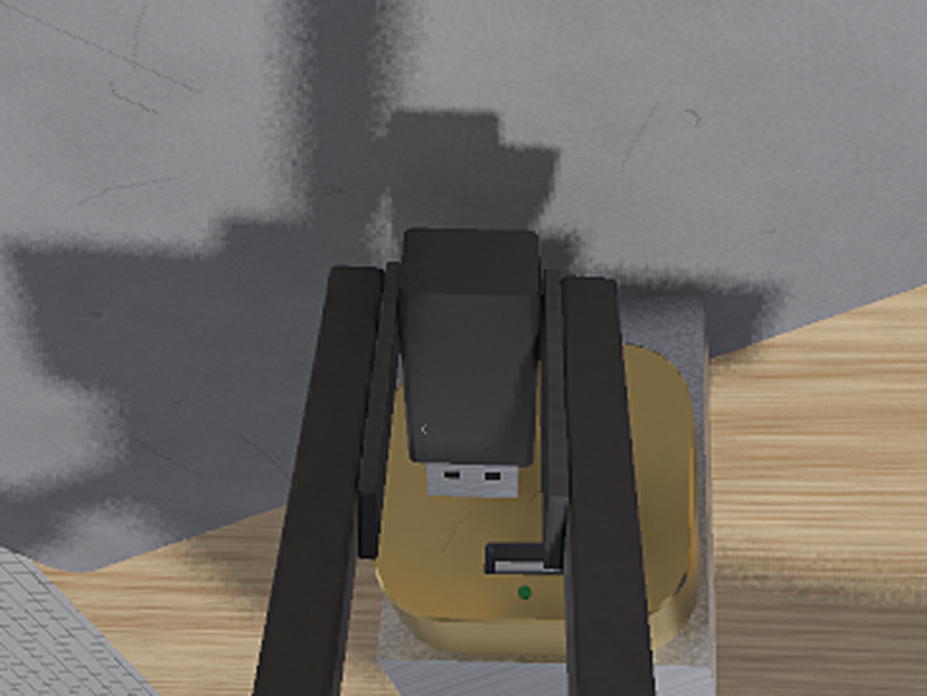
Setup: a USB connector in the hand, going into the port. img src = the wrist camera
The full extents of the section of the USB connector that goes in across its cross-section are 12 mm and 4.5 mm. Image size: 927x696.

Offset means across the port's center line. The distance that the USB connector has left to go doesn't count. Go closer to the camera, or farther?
Closer.
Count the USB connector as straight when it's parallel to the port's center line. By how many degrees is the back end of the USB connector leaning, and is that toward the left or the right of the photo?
11°, toward the right.
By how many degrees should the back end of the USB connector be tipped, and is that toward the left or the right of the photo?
11°, toward the left.
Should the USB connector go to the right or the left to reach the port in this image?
The right
